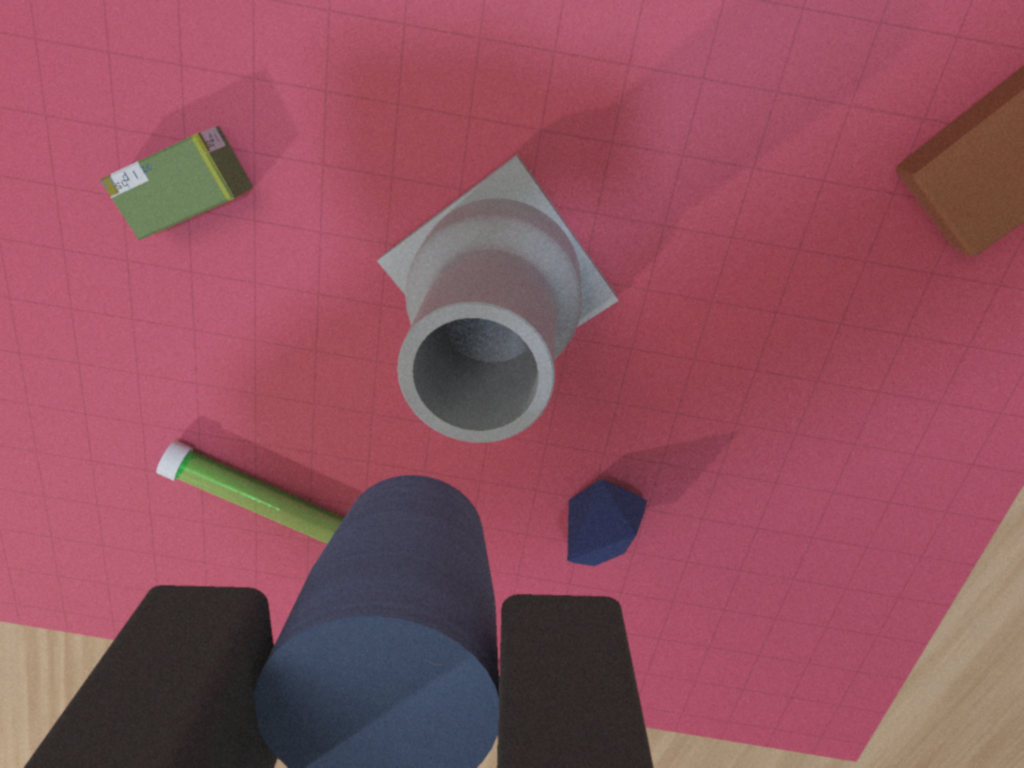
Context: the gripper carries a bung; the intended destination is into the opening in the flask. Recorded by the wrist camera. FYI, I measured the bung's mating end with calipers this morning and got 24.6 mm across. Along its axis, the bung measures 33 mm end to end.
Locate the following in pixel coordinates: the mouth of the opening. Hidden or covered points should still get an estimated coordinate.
x=475, y=376
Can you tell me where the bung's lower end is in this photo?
x=414, y=534
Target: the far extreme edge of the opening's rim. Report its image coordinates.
x=461, y=428
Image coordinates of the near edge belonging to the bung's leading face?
x=429, y=476
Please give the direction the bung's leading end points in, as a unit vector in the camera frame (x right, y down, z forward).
[-0.01, -0.38, 0.92]
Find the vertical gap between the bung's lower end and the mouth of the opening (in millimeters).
45 mm
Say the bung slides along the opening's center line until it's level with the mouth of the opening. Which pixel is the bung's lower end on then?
x=455, y=391
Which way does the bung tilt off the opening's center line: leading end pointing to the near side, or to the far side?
far side
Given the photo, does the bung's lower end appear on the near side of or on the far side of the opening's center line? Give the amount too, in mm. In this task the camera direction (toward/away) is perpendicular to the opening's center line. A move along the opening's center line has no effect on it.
far side, 4 mm
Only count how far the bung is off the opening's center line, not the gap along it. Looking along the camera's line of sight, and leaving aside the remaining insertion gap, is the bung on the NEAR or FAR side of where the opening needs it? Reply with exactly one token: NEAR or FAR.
FAR
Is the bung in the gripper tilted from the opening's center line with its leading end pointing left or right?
left
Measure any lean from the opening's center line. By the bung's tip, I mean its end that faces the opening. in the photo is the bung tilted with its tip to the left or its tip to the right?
left
